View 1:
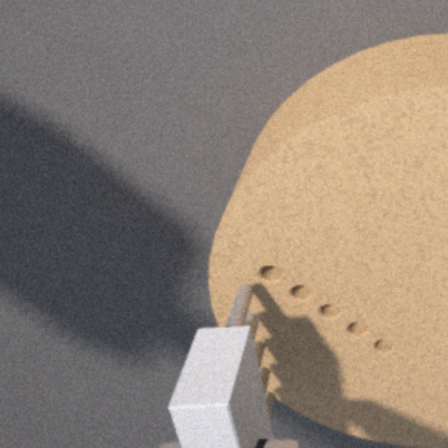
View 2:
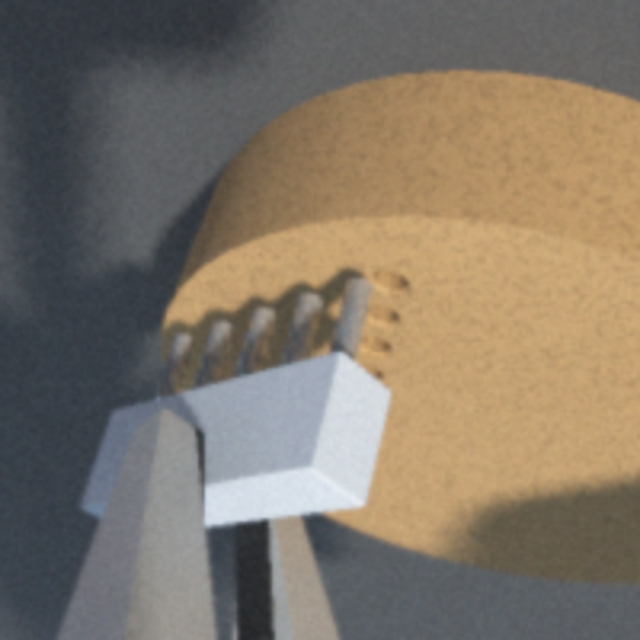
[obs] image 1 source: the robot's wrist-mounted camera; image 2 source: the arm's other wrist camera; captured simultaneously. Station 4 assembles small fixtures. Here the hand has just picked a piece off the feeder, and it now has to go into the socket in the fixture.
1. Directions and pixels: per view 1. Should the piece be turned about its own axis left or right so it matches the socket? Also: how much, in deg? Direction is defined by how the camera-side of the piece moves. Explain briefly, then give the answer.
Across its leading end, its midline runs from (250, 346) to (265, 345)
Matched to the socket, that would run from (253, 349) to (262, 342)
So it's rolled about 44° right
Answer: left, 44°

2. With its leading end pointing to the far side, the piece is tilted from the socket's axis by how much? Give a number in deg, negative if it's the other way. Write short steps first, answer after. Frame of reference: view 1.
If it were straight, the piece would be seen about 53° from end-on
It's seen about 51° from end-on
Its rear end leans 53 - 51 = 2° to the near side, so its leading end points to the far side
Answer: 2

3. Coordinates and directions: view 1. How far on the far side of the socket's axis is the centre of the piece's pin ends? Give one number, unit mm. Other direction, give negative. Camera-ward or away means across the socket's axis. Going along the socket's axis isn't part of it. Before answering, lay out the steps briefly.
View 1: leading end at (257, 346), socket at (329, 312)
View 2: leading end at (265, 314), socket at (374, 346)
Let g be the gap along the axis, d the offset away from view 1's camera, and s the offset to the right in view 1
s ≈ -13.4 mm
In view 1 it looks 7.9 mm out along the axis: 0.76 g + 0.65 d + 0.04 s = 7.9
In view 2 it looks -14.5 mm across the axis (right is positive): -0.85 d + 0.53 s = -14.5
Solving: g = 3.7 mm, d = 8.7 mm
Answer: 8.7
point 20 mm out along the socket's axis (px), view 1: (316, 402)
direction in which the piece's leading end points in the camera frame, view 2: [0.25, -0.90, 0.35]
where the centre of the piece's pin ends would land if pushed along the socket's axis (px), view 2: (273, 291)
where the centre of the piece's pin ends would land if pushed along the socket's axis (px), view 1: (261, 331)
